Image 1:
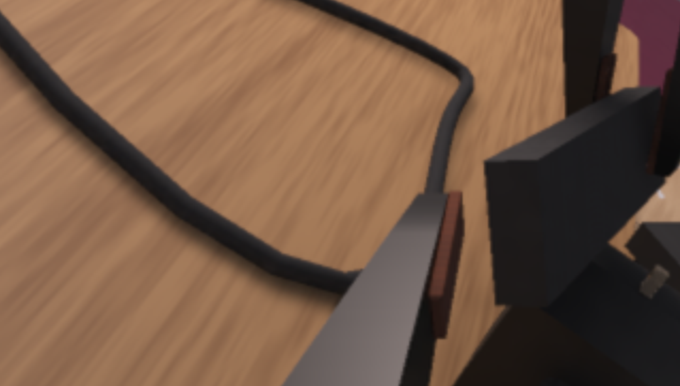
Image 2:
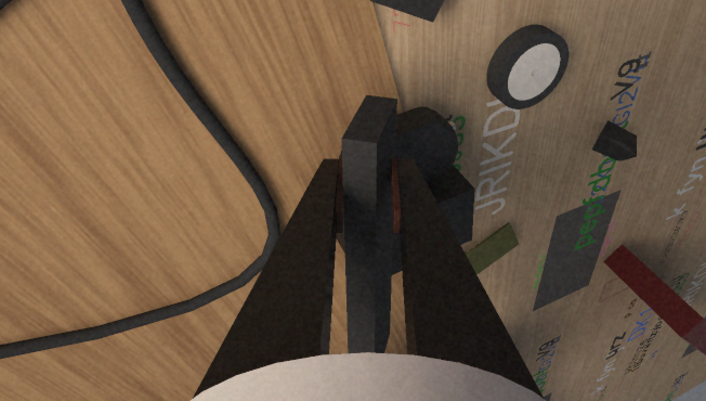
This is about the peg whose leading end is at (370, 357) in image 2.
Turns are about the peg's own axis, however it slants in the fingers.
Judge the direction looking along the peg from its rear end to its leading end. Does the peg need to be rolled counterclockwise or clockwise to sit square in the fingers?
counterclockwise

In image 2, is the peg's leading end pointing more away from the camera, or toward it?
away

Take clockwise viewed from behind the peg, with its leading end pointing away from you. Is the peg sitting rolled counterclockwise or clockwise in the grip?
clockwise

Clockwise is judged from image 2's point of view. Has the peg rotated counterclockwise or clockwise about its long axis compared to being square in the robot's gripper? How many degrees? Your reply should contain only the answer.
15 degrees clockwise
